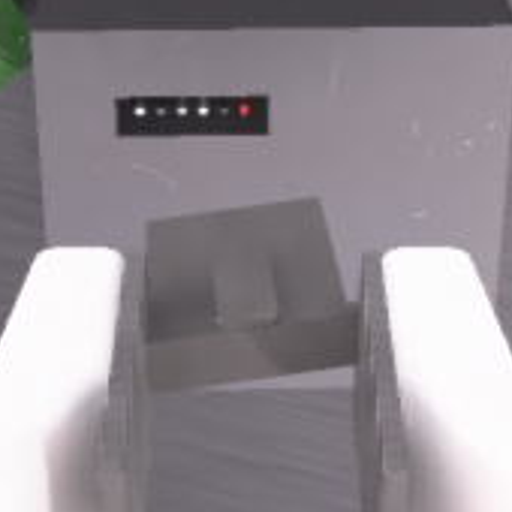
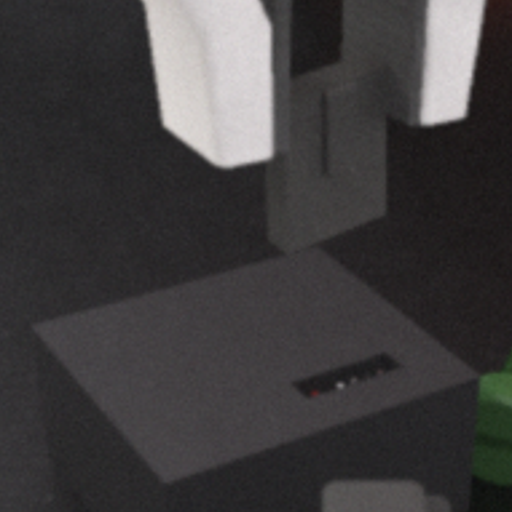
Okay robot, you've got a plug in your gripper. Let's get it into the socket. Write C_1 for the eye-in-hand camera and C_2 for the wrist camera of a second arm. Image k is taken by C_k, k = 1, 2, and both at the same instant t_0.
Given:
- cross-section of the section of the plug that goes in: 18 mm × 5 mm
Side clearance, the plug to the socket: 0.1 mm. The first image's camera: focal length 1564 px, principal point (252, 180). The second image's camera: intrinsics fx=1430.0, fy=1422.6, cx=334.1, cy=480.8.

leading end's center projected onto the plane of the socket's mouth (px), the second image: (325, 385)
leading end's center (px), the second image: (327, 228)
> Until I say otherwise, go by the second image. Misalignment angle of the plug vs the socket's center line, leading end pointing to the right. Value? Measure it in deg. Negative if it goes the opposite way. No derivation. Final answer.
+1.5
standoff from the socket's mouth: 27.8 mm
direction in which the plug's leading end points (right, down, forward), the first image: [-0.08, -0.45, 0.89]
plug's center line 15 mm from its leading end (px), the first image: (246, 303)
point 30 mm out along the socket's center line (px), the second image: (351, 206)
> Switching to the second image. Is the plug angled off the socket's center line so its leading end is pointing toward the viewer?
no
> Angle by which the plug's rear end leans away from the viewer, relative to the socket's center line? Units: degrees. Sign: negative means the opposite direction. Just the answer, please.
-3.3
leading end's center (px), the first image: (235, 228)
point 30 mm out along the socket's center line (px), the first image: (191, 246)
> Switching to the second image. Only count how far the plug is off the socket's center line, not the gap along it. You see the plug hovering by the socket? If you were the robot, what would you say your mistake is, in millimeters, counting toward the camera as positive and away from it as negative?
+3.1 mm
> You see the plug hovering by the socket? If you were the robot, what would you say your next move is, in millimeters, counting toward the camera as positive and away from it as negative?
-3.1 mm
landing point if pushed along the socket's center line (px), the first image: (230, 110)
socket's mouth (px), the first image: (192, 116)
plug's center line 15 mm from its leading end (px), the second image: (326, 136)
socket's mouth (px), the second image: (347, 375)
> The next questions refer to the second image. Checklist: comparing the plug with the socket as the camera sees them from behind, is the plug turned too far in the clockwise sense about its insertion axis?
No
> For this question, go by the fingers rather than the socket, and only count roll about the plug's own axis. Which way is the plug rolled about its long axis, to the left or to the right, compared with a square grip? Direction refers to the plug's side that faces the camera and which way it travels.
right
